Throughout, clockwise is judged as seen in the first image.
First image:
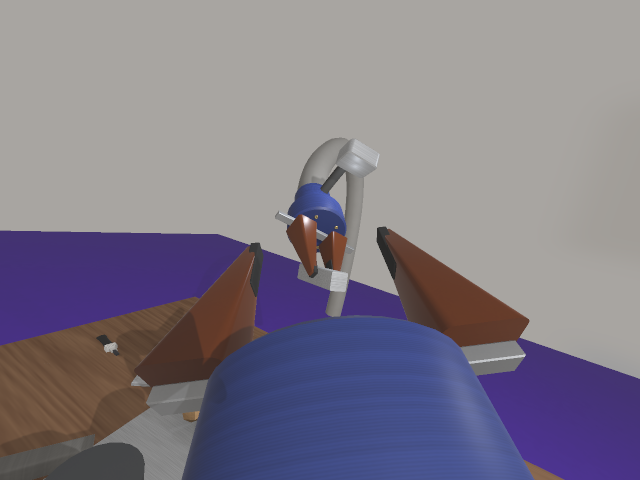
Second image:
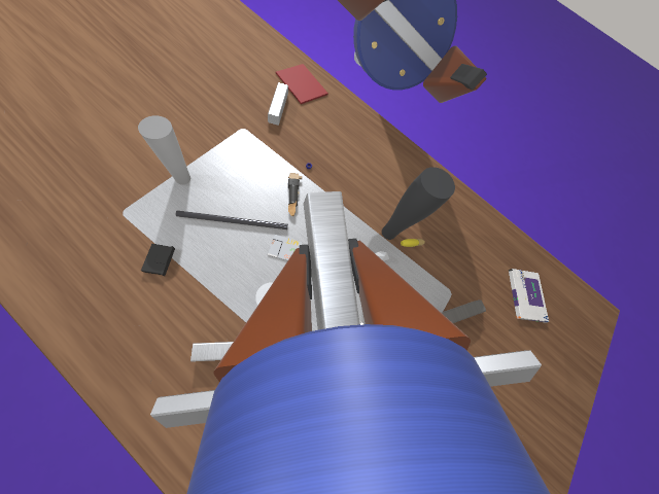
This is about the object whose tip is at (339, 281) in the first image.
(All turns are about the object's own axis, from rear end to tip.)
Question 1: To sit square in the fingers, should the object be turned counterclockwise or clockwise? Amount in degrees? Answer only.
14° clockwise
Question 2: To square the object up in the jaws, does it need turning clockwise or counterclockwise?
clockwise
